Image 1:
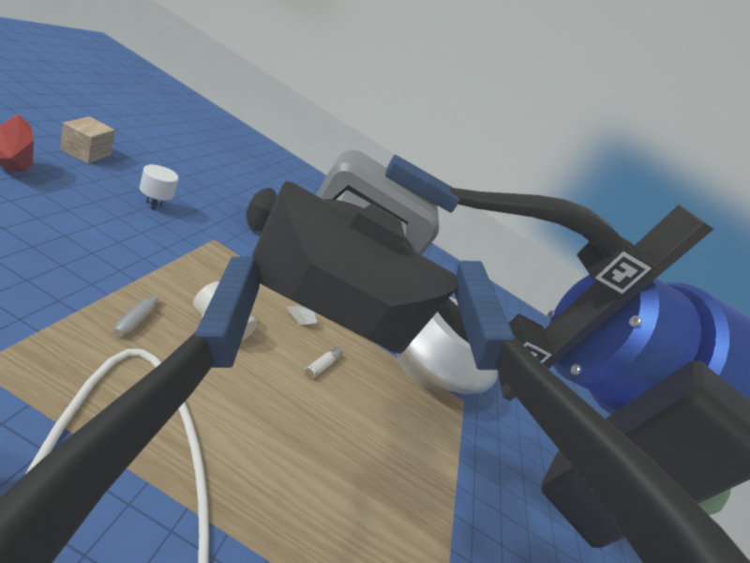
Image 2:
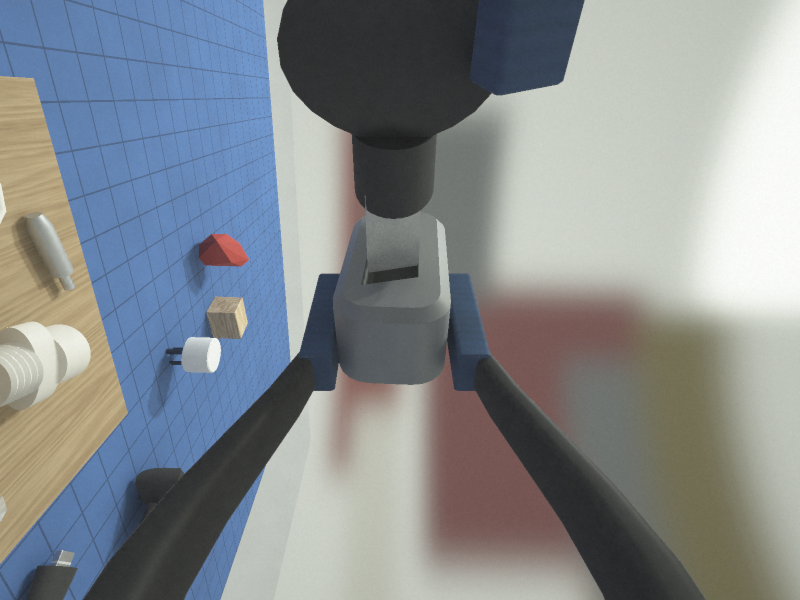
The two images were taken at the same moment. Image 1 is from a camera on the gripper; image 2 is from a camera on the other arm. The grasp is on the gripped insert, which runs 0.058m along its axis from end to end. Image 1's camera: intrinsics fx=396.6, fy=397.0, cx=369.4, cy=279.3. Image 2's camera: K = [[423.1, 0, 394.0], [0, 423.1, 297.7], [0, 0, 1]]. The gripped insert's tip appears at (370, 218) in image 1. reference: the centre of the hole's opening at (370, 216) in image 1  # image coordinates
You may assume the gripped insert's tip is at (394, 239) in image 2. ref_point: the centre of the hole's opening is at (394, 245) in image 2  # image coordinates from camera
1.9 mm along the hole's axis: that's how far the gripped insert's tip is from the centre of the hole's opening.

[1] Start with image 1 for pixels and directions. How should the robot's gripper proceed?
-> Turn the gripped insert 3° clockwise, as seen from its tail end. Then guide it straight in.
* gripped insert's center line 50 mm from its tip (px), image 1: (346, 286)
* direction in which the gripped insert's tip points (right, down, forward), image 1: [0.14, -0.53, 0.84]
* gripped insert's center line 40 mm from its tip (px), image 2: (394, 56)
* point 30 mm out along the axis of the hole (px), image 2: (394, 121)
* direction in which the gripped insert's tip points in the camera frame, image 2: [0.00, 0.82, 0.57]
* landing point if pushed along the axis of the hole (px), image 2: (394, 246)
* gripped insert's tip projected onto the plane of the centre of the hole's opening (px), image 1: (371, 216)
